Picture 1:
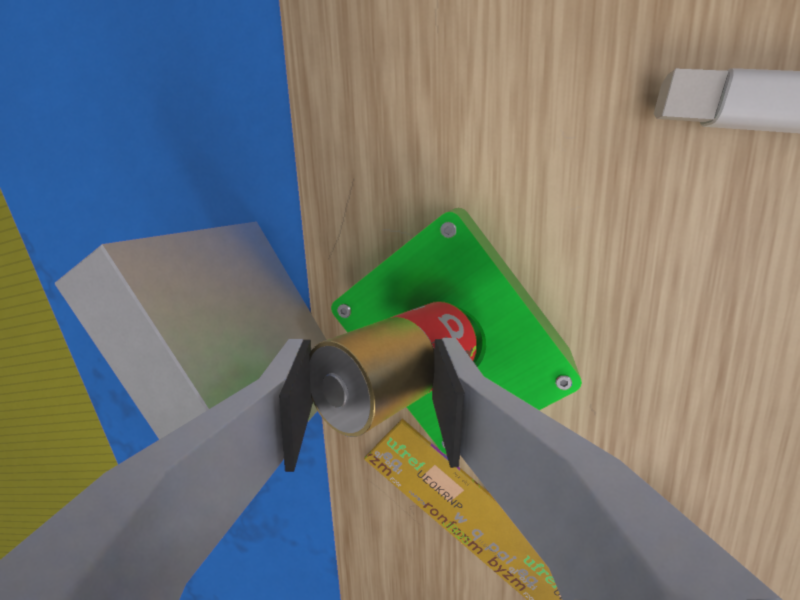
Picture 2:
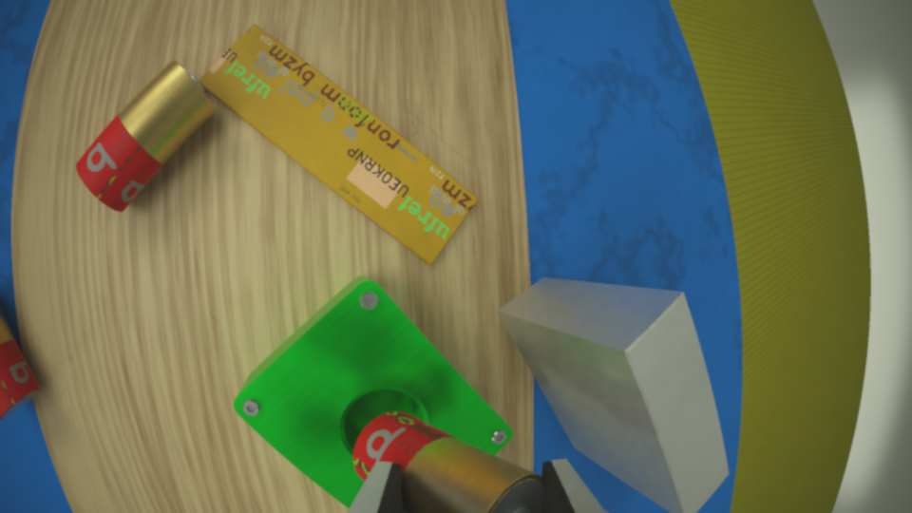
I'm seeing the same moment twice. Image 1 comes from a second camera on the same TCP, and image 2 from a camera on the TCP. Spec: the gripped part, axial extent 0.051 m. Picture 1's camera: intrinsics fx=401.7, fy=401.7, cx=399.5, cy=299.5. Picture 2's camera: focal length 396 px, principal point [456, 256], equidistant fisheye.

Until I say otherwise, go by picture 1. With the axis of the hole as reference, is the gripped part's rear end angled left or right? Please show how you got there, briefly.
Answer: Tip at [443, 338]
50 mm back along its center line: [336, 389]
If it were straight, that would be at [411, 413]
The difference has a component of 80.4 px left
At about 4.04 px/mm, that's 80.4 / 4.04 = 19.9 mm
Its rear end leans asin(19.9 / 50) = 23° that way, so its tip points right
=> Left
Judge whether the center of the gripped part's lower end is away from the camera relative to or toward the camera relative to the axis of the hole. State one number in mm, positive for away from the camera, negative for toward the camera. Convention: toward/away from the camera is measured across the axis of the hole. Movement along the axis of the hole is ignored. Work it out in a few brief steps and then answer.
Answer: Picture 1: tip at [443, 338], hole at [445, 342]
Picture 2: tip at [389, 449], hole at [385, 428]
Let g be the gap along the axis, d the offset away from picture 1's camera, and s the offset to the right in picture 1
s ≈ -1.3 mm
In picture 1 it looks -1.3 mm out along the axis: 0.4 g + 0.92 d + 0.01 s = -1.3
In picture 2 it looks 6.6 mm out along the axis: 0.44 g - 0.75 d - 0.49 s = 6.6
Solving: g = 6.4 mm, d = -4.2 mm
=> -4.2
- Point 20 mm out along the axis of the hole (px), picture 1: [436, 365]
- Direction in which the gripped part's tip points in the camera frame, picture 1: [0.63, -0.20, 0.75]
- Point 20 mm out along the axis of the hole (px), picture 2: [396, 457]
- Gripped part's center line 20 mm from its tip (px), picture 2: [430, 475]
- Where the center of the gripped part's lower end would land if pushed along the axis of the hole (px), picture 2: [385, 440]
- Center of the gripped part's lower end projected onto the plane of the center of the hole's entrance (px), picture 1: [446, 331]
